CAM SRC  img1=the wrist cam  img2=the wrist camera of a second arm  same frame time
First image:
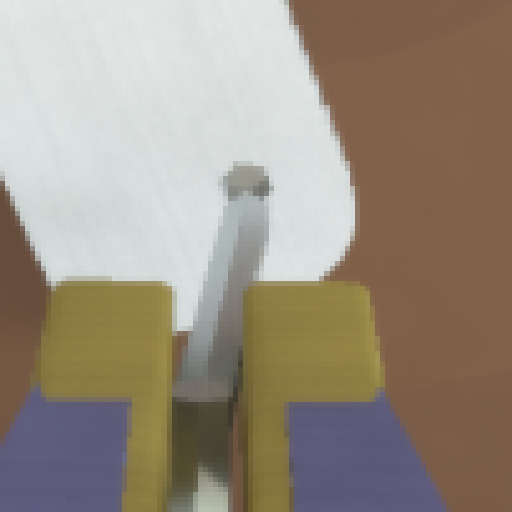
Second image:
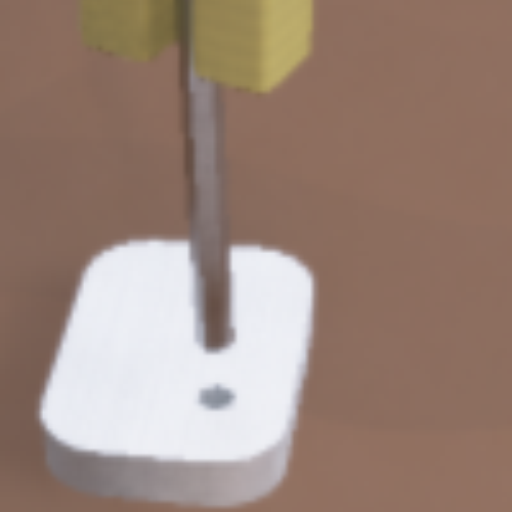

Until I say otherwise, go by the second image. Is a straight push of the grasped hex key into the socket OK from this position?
No. Swing the grasped hex key's rear end 6.1° toward the viewer, pivoting on its tip. Twist it 21.3° anticlockwise, as seen from its rear end. Then push it straight in.
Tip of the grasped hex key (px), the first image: [247, 215]
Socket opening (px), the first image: [246, 185]
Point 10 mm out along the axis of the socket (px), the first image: [248, 224]
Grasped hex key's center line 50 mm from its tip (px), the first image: [199, 423]
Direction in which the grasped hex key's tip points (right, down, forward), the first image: [0.09, -0.33, 0.94]
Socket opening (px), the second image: [216, 397]
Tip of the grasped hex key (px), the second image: [215, 344]
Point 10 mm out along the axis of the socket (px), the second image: [214, 328]
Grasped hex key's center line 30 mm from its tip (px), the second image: [202, 97]
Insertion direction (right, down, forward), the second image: [0.03, 0.76, 0.64]
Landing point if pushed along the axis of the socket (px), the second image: [216, 397]
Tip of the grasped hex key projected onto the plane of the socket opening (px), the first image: [246, 185]

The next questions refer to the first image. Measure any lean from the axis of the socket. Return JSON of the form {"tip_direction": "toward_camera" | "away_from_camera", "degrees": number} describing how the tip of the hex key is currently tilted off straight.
{"tip_direction": "away_from_camera", "degrees": 4.7}

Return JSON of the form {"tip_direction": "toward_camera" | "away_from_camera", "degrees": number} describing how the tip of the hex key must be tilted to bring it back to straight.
{"tip_direction": "toward_camera", "degrees": 4.7}
